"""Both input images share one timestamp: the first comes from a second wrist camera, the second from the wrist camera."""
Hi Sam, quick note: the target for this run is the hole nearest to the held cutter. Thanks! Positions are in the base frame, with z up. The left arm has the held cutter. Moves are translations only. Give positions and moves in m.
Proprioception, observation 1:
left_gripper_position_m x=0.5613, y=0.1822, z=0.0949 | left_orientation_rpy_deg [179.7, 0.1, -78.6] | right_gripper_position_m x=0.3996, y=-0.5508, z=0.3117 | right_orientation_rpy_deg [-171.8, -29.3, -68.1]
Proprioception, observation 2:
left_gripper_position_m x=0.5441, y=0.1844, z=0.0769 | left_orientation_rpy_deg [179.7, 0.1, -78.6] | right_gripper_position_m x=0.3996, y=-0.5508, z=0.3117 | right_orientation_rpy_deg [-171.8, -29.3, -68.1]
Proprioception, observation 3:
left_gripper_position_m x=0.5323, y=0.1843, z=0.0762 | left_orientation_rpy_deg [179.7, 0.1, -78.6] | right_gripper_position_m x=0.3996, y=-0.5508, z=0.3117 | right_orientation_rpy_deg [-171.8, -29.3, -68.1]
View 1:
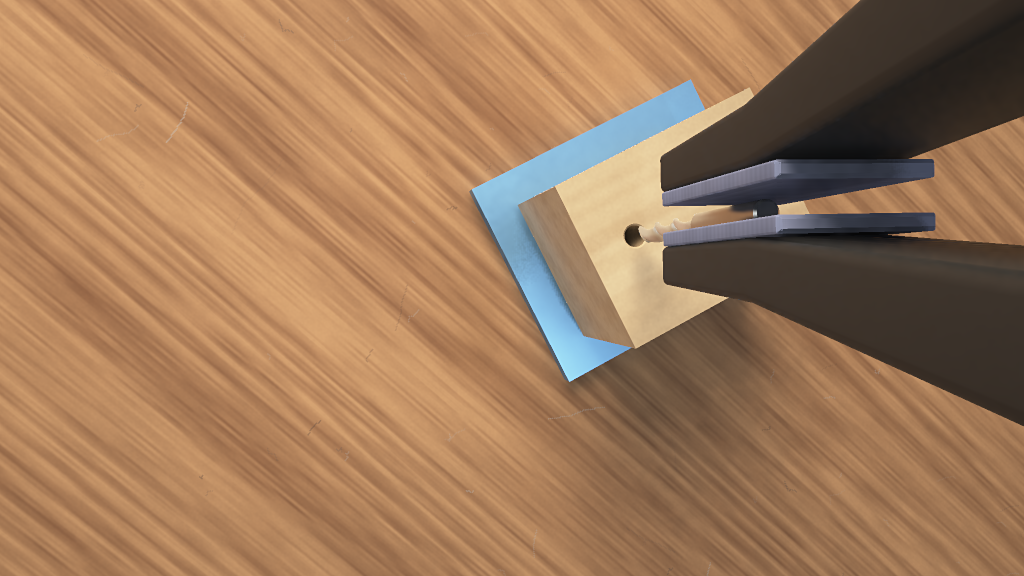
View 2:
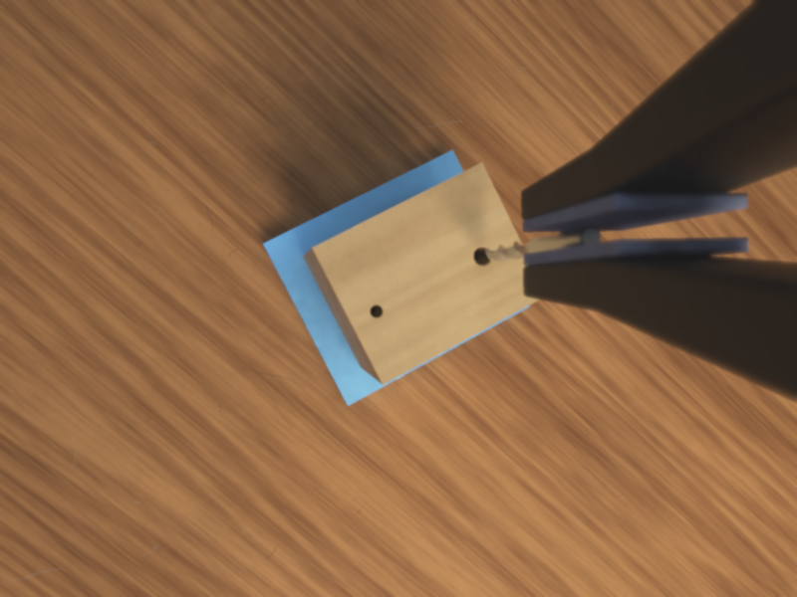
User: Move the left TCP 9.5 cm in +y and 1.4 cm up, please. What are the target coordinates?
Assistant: x=0.5323, y=0.2793, z=0.0902
